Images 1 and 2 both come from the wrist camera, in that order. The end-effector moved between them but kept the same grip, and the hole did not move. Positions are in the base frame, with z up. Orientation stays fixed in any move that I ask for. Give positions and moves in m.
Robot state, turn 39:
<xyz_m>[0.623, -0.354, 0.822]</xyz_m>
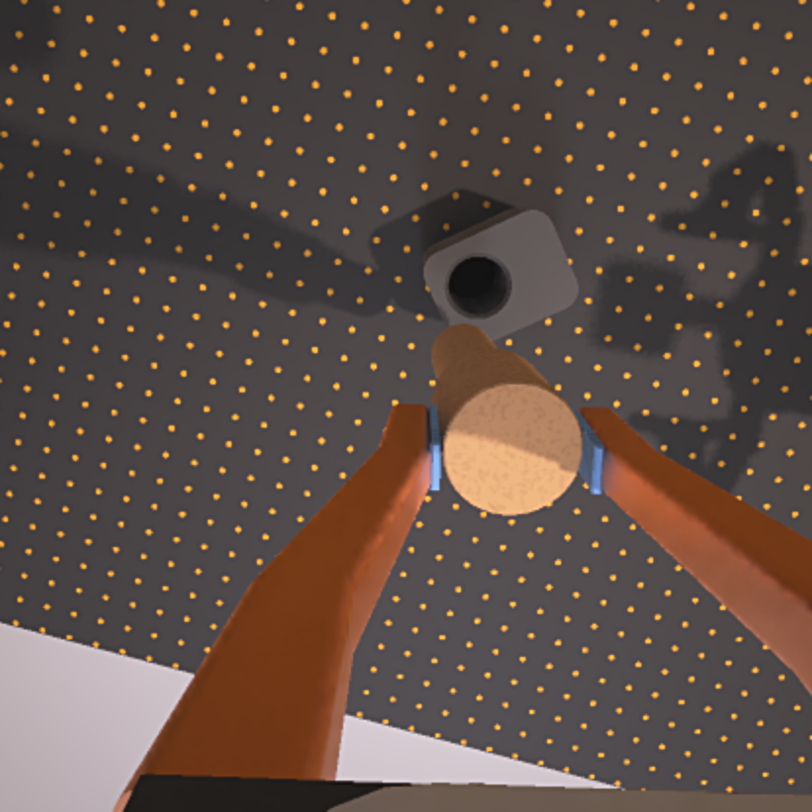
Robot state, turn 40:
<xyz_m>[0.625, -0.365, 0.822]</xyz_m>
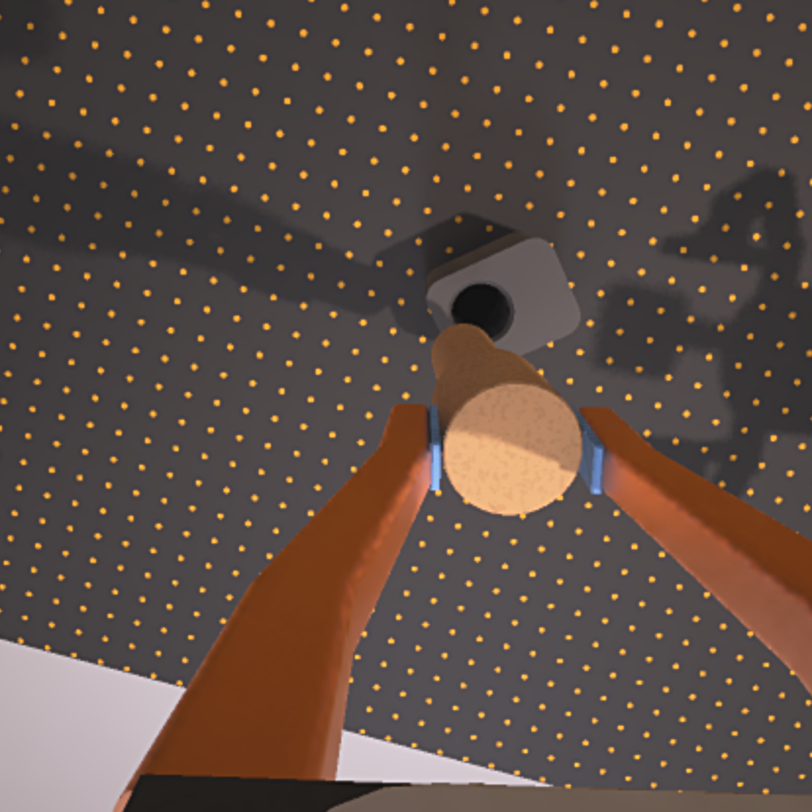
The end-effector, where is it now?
[0.625, -0.365, 0.822]
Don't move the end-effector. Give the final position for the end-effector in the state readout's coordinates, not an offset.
[0.625, -0.365, 0.822]
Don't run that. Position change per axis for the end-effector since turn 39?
[0.002, -0.011, 0.000]
